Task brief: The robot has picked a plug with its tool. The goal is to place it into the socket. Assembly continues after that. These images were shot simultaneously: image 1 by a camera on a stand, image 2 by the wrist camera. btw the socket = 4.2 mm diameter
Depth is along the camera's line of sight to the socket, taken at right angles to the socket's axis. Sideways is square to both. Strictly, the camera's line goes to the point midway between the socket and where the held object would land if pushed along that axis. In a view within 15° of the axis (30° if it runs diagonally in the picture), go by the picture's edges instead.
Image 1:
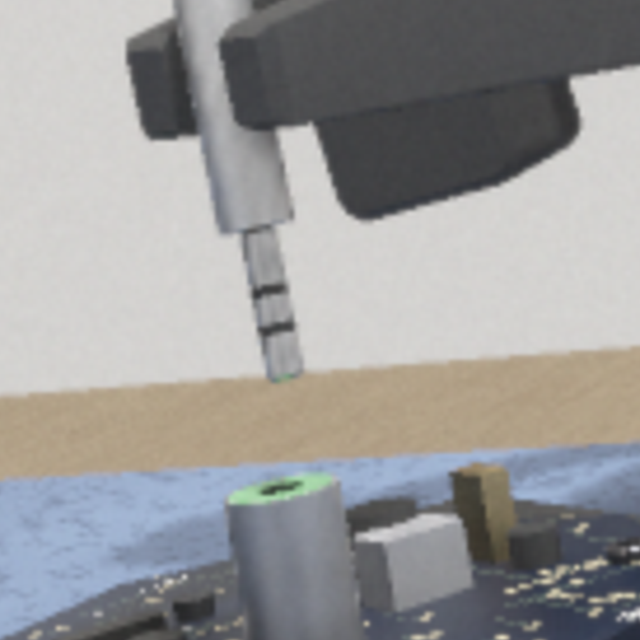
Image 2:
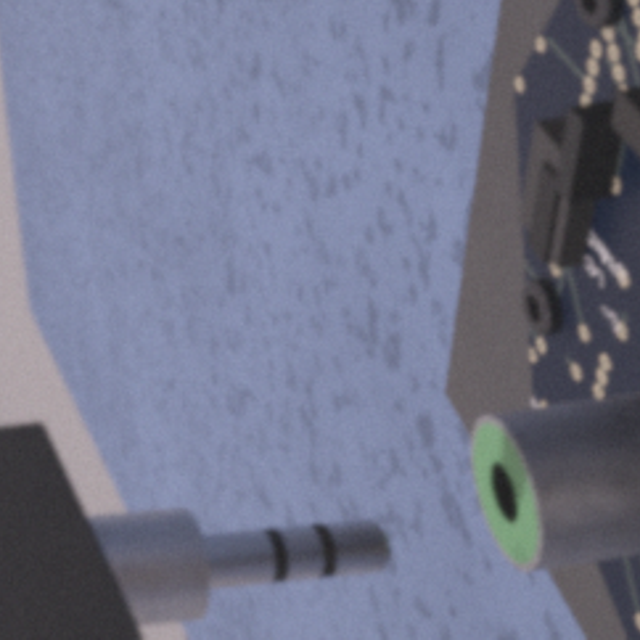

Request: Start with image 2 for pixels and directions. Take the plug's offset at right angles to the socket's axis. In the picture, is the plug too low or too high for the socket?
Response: It's too low in the picture.
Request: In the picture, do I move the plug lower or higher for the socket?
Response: Move it higher in the picture.
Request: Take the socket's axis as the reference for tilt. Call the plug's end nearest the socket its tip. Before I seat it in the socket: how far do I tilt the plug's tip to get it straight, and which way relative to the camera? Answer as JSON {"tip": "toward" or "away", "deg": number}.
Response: {"tip": "toward", "deg": 9}
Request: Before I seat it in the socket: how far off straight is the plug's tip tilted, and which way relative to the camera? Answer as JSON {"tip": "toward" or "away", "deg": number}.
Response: {"tip": "away", "deg": 9}
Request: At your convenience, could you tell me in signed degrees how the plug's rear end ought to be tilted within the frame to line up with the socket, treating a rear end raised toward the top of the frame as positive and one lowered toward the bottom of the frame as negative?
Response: -3°
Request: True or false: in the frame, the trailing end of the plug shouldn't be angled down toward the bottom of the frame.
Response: False
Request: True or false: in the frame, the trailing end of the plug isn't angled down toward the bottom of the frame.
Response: True
